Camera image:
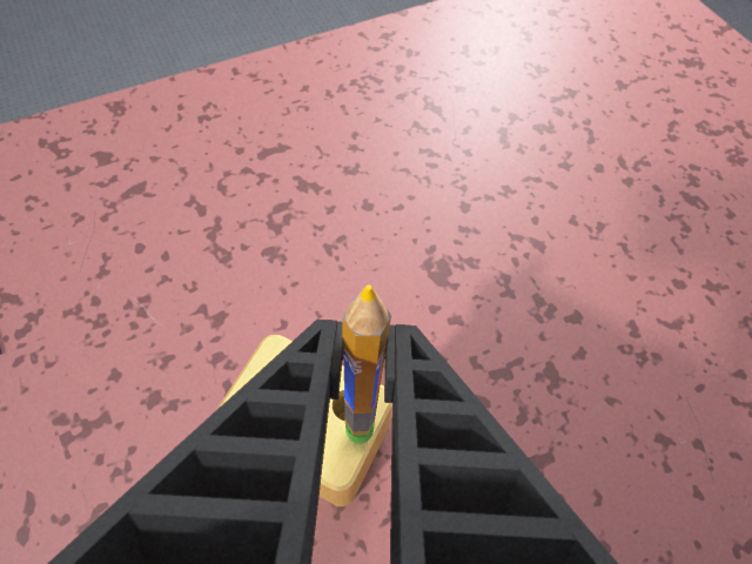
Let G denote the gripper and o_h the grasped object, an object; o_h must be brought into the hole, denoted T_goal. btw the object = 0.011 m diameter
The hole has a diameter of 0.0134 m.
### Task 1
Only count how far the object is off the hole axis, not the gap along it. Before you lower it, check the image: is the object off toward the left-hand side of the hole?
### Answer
No
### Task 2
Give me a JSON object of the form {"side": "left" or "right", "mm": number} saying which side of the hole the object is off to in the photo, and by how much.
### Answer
{"side": "right", "mm": 4.2}
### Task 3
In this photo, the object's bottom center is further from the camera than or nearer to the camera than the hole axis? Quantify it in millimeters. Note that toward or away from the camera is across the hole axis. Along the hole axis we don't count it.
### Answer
nearer, 10.5 mm
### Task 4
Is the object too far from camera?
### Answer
No
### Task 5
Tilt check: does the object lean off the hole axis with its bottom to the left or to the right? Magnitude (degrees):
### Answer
0°
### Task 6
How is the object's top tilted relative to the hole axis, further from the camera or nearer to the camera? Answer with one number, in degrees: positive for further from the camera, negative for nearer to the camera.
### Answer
-2
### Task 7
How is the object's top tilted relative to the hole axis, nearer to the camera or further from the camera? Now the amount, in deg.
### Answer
nearer, 2°
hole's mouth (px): [348, 405]
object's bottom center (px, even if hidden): [359, 429]
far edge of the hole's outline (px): [348, 388]
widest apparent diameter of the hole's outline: 34 px
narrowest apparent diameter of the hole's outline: 32 px
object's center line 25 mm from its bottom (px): [360, 412]
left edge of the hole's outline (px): [331, 405]
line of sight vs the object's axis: 14°
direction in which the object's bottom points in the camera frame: [-0.04, 0.47, 0.88]
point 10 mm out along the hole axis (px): [348, 397]
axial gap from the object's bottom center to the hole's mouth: 2.2 mm
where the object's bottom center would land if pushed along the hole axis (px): [359, 431]
